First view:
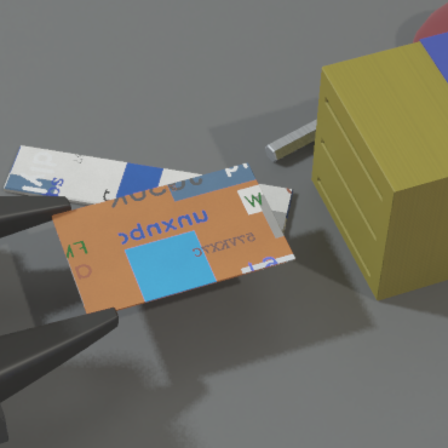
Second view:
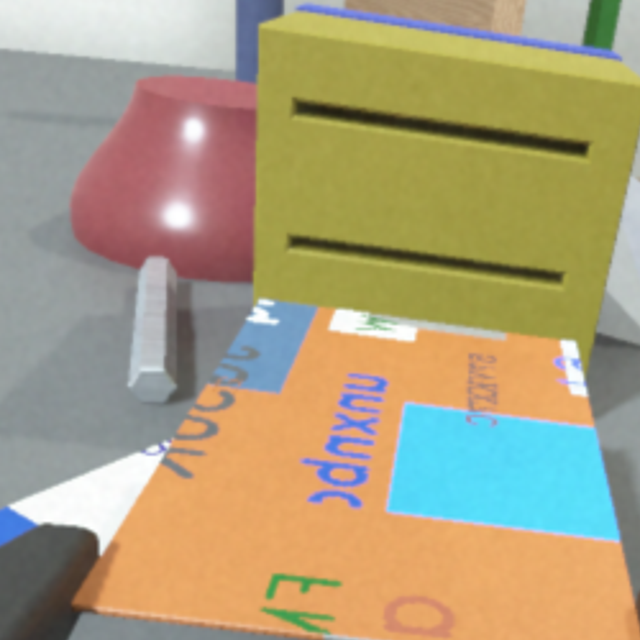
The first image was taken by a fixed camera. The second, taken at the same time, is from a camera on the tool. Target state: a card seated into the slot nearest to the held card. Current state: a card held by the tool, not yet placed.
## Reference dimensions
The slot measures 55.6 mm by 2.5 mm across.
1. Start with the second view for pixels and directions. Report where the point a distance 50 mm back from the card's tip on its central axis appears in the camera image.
(395, 461)

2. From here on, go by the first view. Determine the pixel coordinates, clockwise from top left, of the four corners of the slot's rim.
(322, 139), (375, 234), (375, 238), (321, 143)

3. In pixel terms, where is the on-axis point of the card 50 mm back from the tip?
(155, 242)

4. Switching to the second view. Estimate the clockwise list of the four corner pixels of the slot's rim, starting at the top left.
(289, 236), (564, 275), (562, 287), (289, 249)

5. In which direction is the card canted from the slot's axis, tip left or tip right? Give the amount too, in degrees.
0°

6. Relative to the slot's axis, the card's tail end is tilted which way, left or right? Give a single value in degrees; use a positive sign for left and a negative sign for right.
0

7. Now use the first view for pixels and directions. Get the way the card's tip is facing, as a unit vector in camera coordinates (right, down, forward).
[0.94, -0.26, 0.21]

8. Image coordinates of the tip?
(271, 209)

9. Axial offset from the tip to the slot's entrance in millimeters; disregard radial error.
34 mm

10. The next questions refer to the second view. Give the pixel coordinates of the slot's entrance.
(427, 262)

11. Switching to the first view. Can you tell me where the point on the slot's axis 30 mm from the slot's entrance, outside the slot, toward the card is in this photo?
(280, 206)

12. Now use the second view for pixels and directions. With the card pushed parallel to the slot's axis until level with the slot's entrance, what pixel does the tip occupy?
(427, 265)

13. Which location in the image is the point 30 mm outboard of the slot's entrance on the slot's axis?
(420, 311)

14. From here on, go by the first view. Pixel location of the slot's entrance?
(347, 187)

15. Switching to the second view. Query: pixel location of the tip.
(418, 322)

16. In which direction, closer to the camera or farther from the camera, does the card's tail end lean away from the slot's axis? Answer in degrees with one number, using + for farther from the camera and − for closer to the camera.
1

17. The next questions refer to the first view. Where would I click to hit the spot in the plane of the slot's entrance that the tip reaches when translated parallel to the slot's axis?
(347, 188)

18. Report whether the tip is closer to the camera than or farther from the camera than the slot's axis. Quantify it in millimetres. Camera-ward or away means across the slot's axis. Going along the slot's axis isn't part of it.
0 mm
